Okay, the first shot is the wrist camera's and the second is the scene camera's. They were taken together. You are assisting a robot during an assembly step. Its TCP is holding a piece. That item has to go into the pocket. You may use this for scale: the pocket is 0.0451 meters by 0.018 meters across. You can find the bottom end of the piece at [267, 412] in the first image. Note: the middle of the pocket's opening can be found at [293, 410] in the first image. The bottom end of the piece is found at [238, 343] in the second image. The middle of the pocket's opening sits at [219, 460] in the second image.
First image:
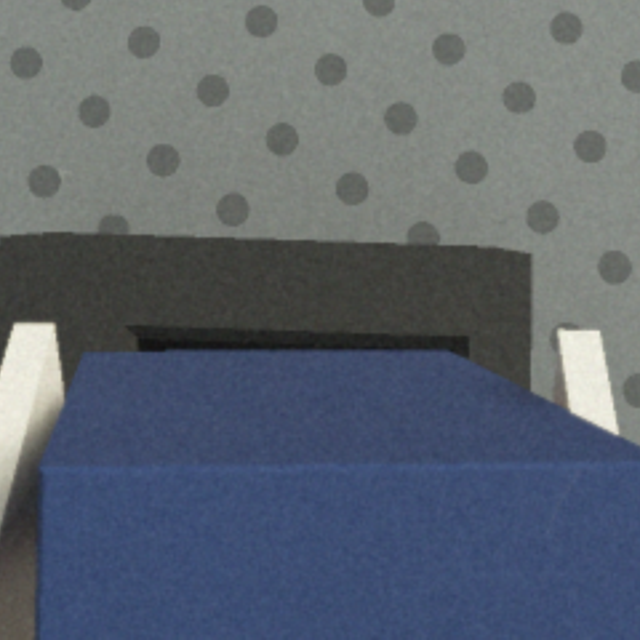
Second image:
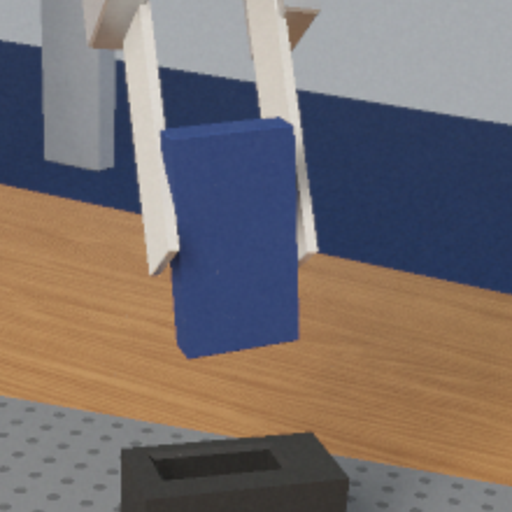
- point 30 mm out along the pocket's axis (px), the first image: [291, 442]
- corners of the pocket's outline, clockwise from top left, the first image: [136, 339], [454, 350], [452, 481], [130, 470]
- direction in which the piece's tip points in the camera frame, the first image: [-0.09, 0.13, 0.99]
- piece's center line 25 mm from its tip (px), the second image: [234, 274]
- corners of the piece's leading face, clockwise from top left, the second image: [176, 345], [285, 327], [299, 340], [187, 360]
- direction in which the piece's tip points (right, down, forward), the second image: [0.02, 0.86, 0.51]
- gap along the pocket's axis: 49 mm
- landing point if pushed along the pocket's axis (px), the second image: [230, 467]
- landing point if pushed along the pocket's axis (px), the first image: [276, 367]

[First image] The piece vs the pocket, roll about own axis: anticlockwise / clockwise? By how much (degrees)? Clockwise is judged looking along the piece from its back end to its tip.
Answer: anticlockwise, 1°

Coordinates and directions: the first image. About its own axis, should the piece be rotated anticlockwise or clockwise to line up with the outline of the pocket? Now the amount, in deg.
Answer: clockwise, 1°

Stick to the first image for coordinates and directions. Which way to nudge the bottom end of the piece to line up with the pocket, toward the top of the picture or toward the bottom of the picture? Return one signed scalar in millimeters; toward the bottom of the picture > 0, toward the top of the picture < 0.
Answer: 6

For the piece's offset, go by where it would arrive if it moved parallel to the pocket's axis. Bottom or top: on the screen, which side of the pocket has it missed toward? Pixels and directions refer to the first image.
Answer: top

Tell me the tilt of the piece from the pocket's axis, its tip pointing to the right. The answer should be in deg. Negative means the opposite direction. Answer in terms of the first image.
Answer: -6

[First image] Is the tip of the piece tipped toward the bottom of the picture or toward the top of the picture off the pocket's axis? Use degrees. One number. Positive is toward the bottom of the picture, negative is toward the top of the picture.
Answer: 0

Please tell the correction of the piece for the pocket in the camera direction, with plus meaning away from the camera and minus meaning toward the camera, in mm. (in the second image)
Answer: +5 mm

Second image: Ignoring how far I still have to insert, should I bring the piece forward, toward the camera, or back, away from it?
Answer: I should bring it back.
